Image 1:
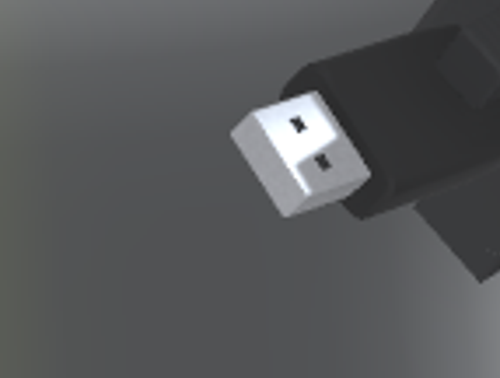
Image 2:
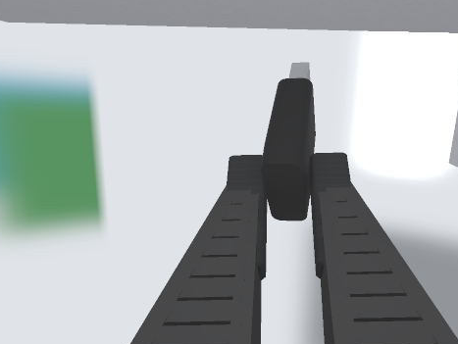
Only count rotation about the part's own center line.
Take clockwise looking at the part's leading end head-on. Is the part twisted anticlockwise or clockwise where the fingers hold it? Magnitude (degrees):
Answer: Clockwise, 5°
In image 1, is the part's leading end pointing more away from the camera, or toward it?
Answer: Toward
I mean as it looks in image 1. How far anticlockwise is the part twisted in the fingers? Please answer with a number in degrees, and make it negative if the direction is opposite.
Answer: -5
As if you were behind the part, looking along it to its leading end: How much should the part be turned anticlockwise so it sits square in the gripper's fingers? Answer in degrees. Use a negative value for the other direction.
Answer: -5
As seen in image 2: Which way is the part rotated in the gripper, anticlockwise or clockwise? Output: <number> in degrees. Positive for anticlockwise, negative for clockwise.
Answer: 5
